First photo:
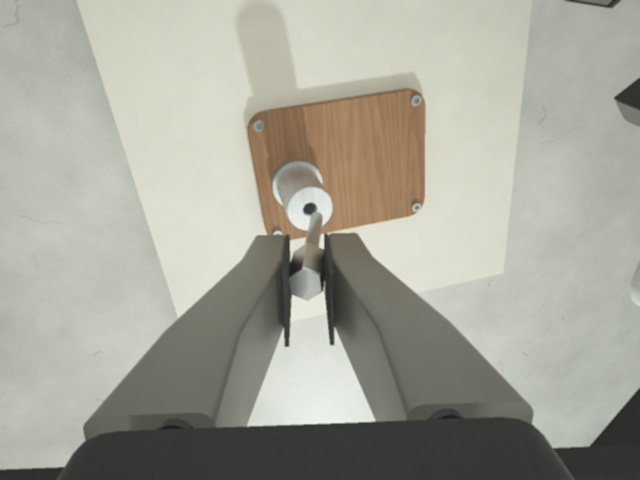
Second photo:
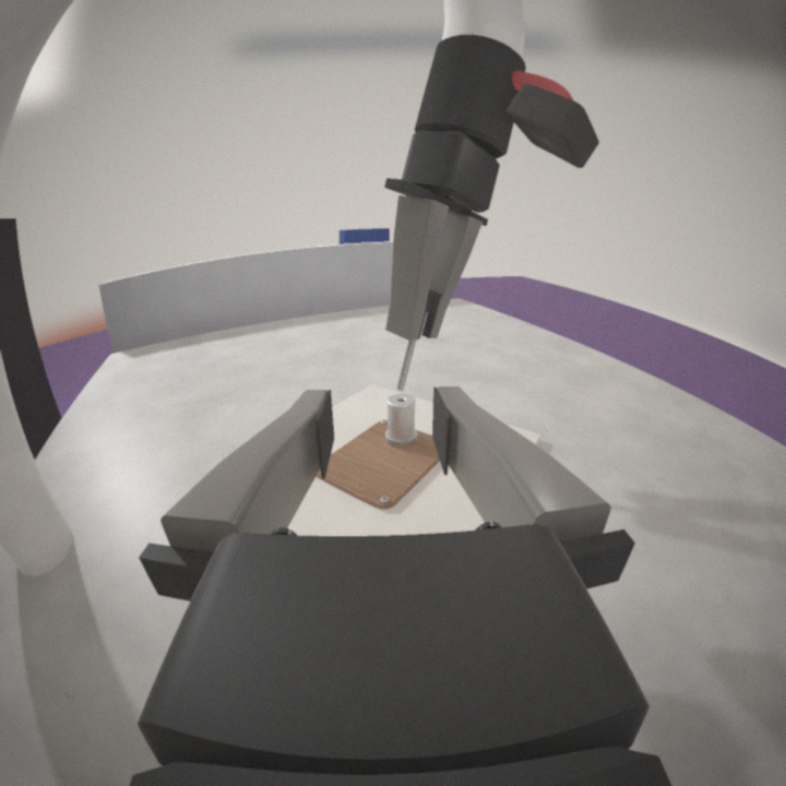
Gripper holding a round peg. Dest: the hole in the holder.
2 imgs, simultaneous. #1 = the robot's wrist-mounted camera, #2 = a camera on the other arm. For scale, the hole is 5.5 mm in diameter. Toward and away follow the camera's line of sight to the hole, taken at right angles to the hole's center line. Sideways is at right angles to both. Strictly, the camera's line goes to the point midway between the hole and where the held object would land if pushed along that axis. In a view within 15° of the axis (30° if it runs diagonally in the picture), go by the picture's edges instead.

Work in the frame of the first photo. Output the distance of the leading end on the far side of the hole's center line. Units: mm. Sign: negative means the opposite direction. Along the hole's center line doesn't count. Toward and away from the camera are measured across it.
1
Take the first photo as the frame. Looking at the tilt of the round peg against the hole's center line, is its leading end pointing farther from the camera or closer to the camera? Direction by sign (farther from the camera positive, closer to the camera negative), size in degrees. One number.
11
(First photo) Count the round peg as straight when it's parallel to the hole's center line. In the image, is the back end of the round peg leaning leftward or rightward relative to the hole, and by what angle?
Leftward, 12°
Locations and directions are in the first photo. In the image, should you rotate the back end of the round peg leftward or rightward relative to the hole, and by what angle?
Rightward, 12°
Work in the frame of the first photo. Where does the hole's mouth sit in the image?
(310,209)
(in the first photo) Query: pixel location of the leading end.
(316,217)
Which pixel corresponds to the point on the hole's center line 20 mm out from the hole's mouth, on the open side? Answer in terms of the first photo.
(321,230)
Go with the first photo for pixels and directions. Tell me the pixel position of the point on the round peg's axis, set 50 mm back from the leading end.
(307,273)
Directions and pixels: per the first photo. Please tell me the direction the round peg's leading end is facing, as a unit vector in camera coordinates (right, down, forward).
[0.05, -0.38, 0.92]
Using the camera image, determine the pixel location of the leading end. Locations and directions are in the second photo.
(400,389)
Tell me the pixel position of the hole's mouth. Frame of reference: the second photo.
(401,399)
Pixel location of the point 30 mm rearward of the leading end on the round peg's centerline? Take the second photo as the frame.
(410,348)
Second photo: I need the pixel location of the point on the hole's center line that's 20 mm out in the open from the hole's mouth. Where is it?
(401,373)
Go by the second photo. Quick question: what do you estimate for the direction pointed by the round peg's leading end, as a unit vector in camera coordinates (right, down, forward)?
[-0.23, 0.93, 0.29]
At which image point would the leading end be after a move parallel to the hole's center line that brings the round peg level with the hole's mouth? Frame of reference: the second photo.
(400,400)
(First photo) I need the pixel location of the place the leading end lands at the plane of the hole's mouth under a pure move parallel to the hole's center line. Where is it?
(312,209)
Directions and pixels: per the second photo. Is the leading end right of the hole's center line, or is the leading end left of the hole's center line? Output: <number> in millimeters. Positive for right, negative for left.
-1
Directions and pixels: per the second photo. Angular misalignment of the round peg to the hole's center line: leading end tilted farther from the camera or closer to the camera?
closer
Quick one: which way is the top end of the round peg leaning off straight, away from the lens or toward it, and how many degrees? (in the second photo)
Away from the lens, 9°
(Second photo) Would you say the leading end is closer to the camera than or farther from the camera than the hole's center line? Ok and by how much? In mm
closer, 1 mm
